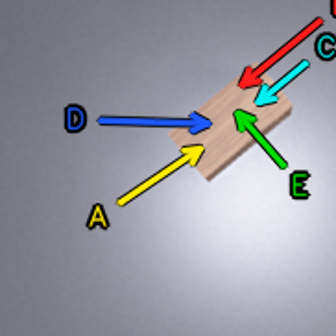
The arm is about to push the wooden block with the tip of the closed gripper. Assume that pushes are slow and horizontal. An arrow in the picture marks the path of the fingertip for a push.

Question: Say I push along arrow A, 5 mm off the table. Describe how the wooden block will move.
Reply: It slides along with almost no turn.
